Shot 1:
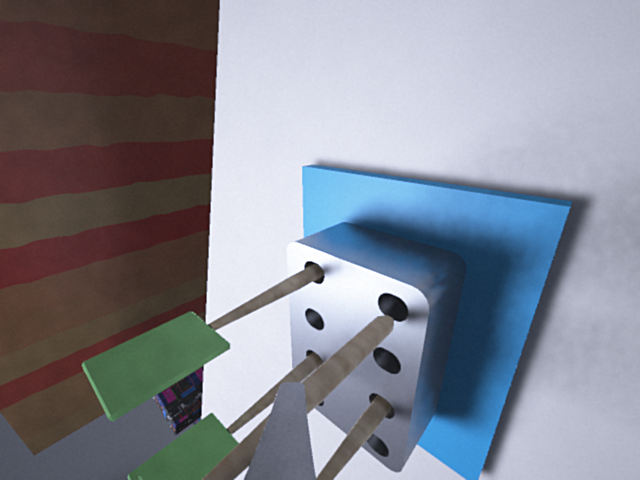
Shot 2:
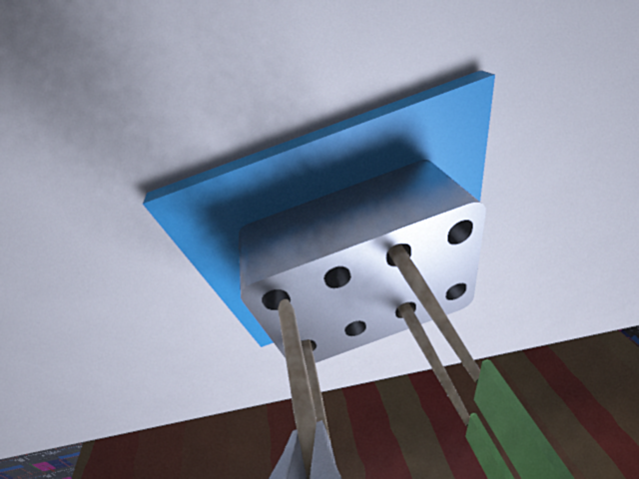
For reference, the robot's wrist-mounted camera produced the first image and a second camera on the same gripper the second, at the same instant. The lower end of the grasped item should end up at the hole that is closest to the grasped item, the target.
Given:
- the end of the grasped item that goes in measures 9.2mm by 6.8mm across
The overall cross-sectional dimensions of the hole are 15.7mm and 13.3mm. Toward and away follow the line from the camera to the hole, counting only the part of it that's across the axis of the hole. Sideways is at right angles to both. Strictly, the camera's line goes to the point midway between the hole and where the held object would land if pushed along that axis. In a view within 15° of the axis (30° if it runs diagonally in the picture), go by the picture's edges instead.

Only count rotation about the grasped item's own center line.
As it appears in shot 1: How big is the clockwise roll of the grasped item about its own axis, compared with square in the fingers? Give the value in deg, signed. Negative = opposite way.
0.0

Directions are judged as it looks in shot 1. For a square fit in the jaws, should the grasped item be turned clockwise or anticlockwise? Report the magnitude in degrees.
0.0°
